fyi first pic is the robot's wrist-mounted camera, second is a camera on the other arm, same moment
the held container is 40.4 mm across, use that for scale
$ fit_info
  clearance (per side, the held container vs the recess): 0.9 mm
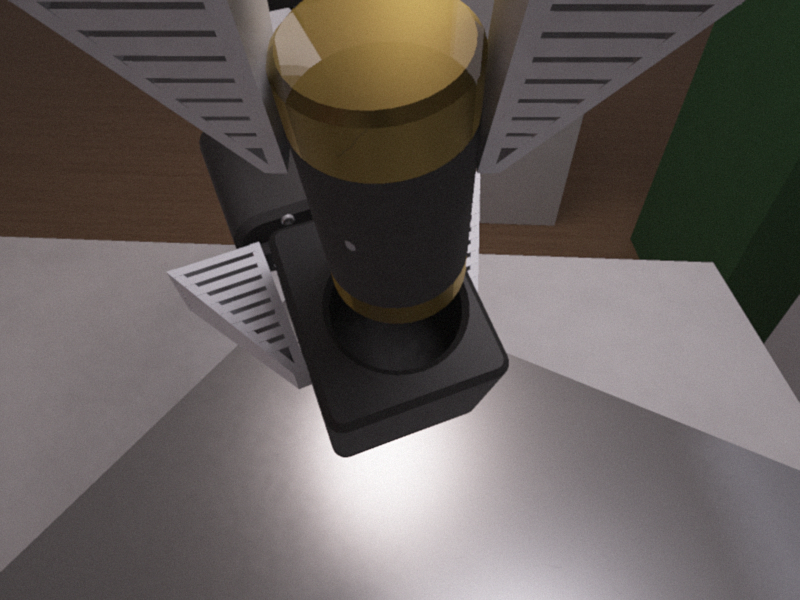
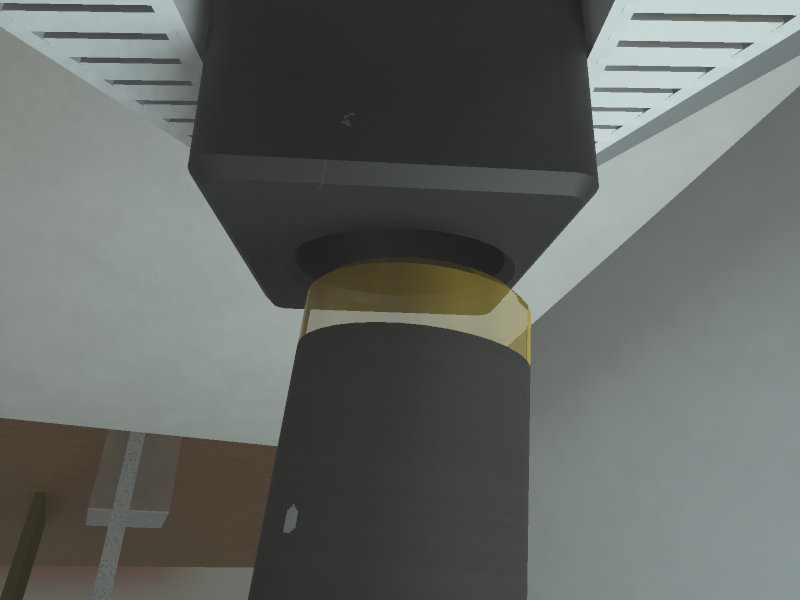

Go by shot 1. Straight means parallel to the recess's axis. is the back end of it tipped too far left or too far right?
left
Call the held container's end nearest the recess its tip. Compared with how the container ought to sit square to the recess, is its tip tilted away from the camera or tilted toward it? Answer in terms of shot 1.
Toward it
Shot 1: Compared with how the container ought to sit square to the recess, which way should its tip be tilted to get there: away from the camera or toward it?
Away from the camera
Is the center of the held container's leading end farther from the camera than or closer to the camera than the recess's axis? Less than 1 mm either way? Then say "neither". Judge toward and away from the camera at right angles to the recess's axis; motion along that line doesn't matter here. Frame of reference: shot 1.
farther
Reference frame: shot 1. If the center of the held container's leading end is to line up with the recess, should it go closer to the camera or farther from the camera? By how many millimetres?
closer, 9 mm
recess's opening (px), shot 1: (396, 303)
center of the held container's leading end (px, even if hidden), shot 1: (398, 266)
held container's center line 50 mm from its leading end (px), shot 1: (386, 148)
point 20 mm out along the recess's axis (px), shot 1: (401, 274)
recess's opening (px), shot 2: (399, 274)
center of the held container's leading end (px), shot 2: (418, 303)
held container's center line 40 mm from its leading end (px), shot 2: (393, 539)
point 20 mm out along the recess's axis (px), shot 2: (397, 373)
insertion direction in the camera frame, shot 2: [0.02, -0.96, 0.28]
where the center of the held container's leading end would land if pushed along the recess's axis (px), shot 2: (419, 261)
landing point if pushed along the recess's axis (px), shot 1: (397, 278)
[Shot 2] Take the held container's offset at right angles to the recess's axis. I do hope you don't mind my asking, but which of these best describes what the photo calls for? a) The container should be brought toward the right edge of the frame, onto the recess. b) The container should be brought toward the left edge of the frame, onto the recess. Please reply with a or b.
b
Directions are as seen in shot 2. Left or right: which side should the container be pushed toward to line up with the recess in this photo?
left
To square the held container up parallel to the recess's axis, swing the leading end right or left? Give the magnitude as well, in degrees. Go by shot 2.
left, 5°
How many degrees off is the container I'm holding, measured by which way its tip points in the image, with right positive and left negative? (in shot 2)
5°
